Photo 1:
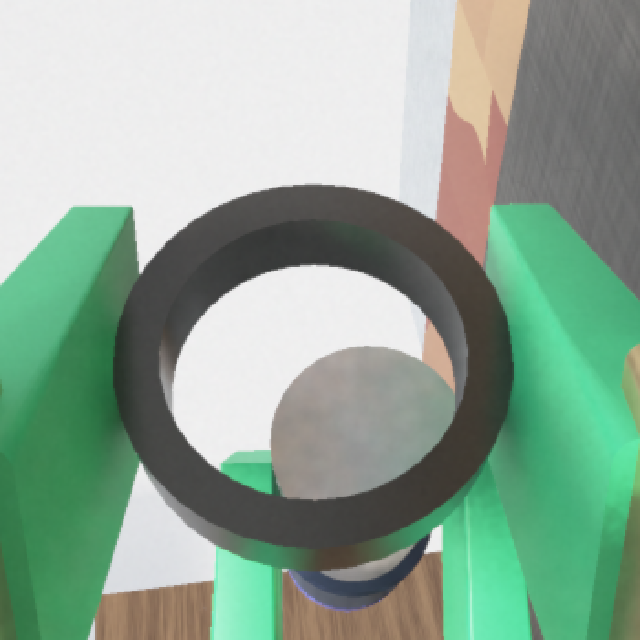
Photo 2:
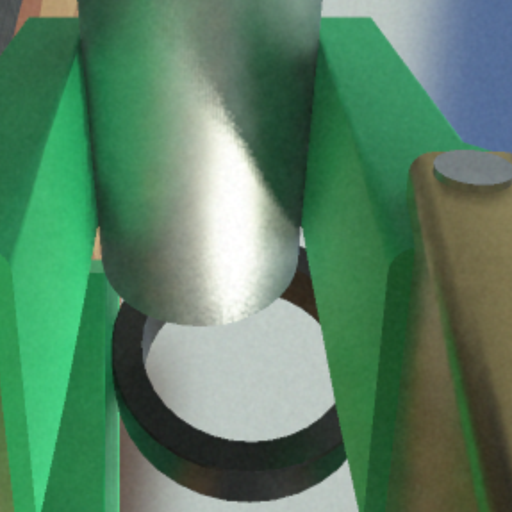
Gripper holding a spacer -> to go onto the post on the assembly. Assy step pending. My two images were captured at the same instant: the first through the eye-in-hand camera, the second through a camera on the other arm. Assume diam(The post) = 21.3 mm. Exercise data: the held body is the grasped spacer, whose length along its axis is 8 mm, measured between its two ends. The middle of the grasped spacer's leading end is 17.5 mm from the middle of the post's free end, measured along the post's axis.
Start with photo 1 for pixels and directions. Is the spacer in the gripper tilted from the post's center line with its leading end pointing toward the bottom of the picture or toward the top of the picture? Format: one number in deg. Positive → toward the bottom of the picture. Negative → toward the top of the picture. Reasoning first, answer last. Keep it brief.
Leading end at (314,388)
10 mm back along its center line: (314,340)
If it were straight, that would be at (313,356)
The difference has a component of 17.0 px toward the top of the picture
At about 11.84 px/mm, that's 17.0 / 11.84 = 1.4 mm
Its rear end leans asin(1.4 / 10) = 8° that way, so its leading end points toward the bottom of the picture
Final answer: +8
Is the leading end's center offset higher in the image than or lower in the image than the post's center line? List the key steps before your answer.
Leading end at (314,388), post at (369,441)
Gap along the axis ≈ 17.5 mm
Pushed straight on, it lands at (315,430)
Its miss has a component of 11.0 px toward the top of the picture
Scale that way ≈ 9.19 px/mm
Offset = 11.0 / 9.19 = 1.2 mm
Final answer: higher
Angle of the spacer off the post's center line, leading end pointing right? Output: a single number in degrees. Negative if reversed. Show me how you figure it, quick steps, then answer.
Leading end at (314,388)
10 mm back along its center line: (314,340)
If it were straight, that would be at (313,356)
The difference has a component of 0.5 px right
At about 12.38 px/mm, that's 0.5 / 12.38 = 0.0 mm
Its rear end leans asin(0.0 / 10) = 0° that way
Final answer: 0
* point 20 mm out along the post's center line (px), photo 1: (380,394)
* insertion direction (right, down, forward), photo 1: [-0.02, 0.29, 0.96]
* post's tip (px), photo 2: (199,249)
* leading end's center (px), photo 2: (246,342)
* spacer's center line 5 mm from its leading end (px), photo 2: (245,363)
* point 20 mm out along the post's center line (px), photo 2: (199,364)
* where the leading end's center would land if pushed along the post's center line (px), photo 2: (252,241)
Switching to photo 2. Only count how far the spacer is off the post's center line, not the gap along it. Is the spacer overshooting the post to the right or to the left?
right
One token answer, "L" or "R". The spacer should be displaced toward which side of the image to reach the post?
L
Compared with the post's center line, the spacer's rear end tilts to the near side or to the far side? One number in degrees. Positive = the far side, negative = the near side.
+8
